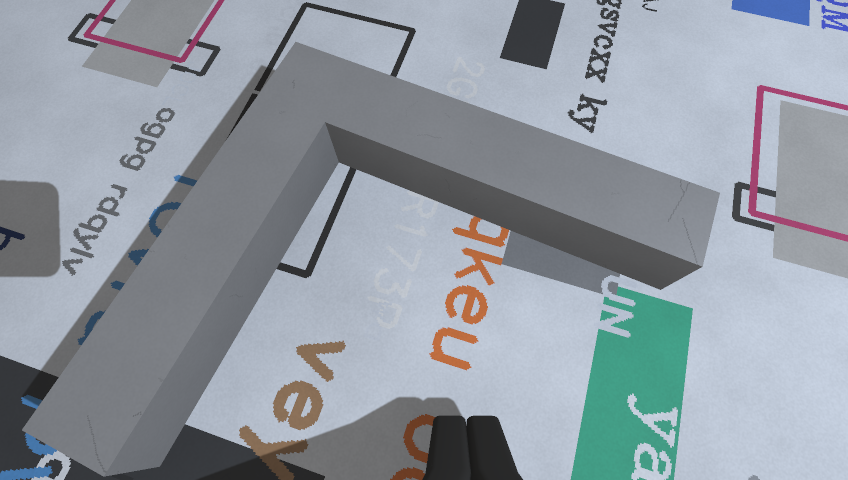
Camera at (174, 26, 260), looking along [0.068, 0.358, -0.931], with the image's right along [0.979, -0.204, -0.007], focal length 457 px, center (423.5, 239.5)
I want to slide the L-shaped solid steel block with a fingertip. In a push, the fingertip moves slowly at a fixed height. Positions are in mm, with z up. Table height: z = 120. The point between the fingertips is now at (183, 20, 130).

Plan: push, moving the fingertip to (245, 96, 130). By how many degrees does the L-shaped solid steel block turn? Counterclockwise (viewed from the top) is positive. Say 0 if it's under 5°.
22
